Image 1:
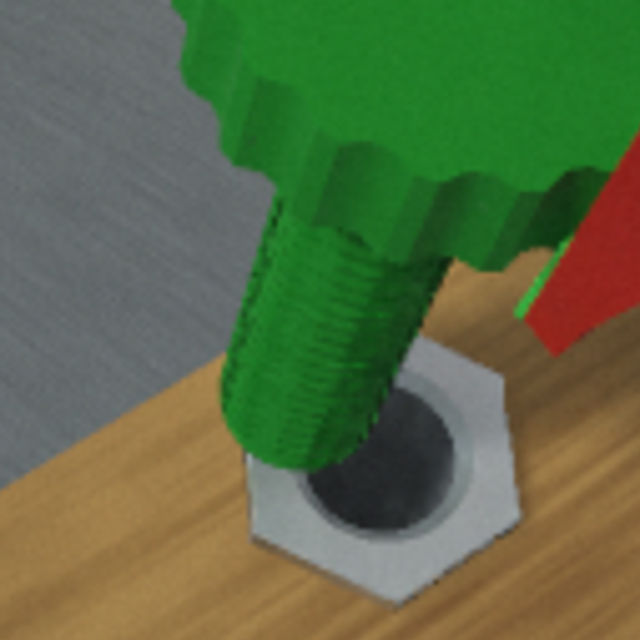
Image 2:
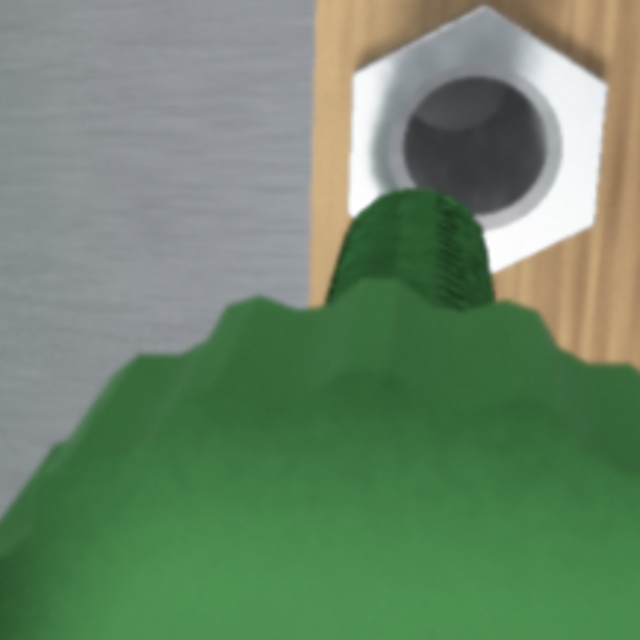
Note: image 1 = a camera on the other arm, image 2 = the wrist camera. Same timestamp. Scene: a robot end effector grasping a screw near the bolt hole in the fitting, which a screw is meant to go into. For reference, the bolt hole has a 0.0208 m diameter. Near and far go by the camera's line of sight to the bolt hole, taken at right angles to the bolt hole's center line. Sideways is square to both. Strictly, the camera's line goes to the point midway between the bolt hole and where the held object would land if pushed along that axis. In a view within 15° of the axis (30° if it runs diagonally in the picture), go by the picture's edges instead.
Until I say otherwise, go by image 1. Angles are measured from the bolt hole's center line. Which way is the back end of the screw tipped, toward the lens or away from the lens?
Away from the lens
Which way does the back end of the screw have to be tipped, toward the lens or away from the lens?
Toward the lens
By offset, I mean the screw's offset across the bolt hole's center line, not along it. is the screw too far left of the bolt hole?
yes
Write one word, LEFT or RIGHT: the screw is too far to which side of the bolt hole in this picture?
LEFT
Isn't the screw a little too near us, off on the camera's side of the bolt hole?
Yes
